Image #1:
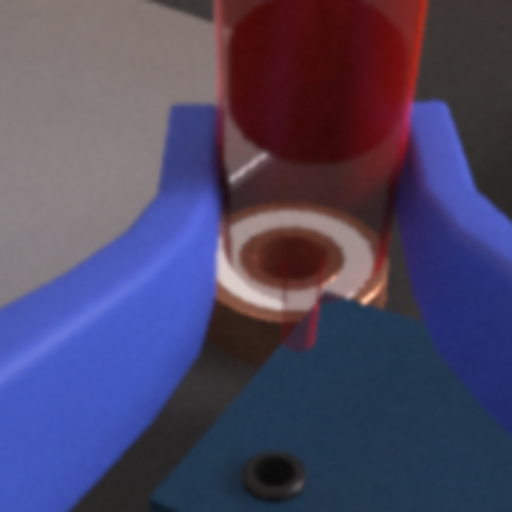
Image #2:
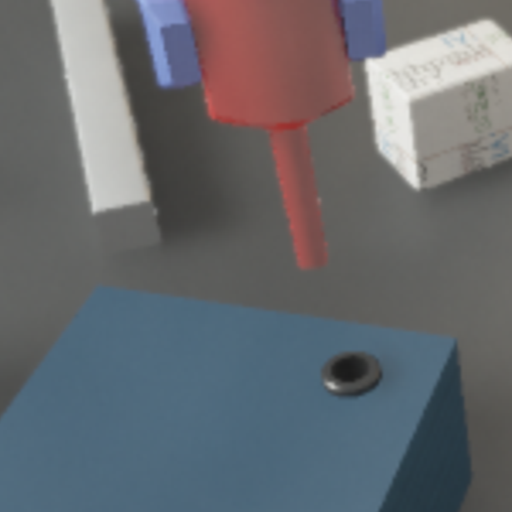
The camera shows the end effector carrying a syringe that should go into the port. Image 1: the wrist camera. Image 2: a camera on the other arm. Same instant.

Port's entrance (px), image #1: (274, 471)
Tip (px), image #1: (297, 338)
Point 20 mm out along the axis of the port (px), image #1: (278, 365)
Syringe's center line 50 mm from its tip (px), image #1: (317, 47)
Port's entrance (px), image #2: (350, 368)
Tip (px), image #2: (313, 263)
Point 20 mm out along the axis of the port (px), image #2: (331, 261)
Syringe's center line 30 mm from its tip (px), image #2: (270, 40)
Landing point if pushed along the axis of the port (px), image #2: (336, 383)
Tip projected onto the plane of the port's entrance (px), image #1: (292, 457)
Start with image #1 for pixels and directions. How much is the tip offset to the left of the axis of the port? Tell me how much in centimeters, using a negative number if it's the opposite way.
-0.22
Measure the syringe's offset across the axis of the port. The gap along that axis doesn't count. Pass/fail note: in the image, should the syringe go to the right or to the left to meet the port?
To the left
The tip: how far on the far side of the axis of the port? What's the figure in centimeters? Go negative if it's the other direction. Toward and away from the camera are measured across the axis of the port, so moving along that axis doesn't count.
0.26
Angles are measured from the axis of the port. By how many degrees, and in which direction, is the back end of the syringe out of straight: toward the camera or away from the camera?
17°, toward the camera
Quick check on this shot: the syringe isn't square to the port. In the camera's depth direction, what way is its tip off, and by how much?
Away from the camera, 17°
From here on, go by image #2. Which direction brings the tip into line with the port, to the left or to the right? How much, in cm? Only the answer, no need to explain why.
Right, 0.22 cm
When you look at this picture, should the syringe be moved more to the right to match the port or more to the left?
right
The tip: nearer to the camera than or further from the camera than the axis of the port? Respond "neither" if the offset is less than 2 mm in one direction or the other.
Nearer
